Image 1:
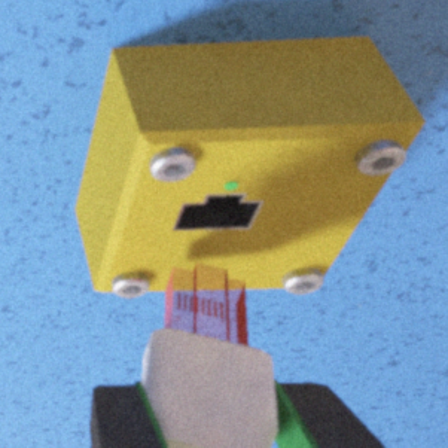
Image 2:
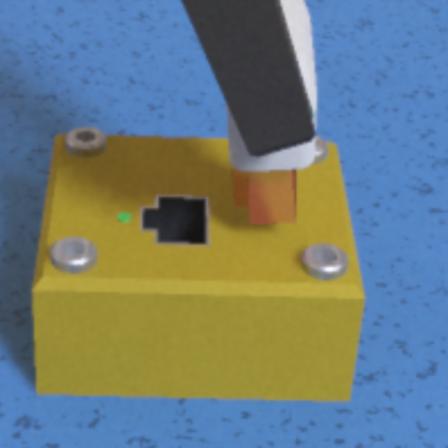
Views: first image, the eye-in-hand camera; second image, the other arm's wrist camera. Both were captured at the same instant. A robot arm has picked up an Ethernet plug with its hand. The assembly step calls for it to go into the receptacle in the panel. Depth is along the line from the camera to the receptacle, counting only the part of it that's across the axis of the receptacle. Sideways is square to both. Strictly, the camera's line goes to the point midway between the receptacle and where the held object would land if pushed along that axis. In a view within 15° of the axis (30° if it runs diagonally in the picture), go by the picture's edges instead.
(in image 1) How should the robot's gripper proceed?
Tilt the Ethernet plug's tail end 13° right and 12° to the far side, pivoting on its leading end. Move the Ethernet plug 5.7 mm right and 11.6 mm to the near side. Then guide it straight in.

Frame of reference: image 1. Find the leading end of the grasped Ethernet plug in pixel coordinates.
(204, 284)

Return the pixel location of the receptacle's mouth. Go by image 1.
(216, 215)

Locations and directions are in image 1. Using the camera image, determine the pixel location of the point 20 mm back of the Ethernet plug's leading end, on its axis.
(205, 383)

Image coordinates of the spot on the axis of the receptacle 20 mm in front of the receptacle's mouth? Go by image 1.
(258, 323)

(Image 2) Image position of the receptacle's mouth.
(182, 220)

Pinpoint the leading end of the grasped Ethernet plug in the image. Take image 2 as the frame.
(271, 193)

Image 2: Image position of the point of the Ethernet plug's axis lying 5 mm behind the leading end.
(270, 171)

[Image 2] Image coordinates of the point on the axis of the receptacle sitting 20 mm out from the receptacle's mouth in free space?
(186, 101)

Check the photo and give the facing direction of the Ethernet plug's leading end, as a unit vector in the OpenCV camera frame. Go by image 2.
[0.06, 0.57, 0.82]

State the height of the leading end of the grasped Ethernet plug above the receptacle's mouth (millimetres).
5.5 mm

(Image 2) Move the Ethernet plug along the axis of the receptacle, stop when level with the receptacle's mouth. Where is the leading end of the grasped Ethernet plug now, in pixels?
(268, 224)

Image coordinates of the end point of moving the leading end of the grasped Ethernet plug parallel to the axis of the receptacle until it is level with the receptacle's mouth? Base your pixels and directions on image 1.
(195, 257)
